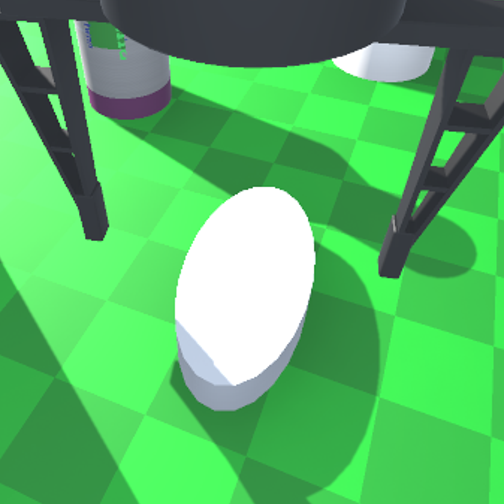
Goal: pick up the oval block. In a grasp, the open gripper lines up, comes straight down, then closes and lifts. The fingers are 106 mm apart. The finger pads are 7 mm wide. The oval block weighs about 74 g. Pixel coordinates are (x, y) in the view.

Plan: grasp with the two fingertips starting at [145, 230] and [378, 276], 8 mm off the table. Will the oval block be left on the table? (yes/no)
no
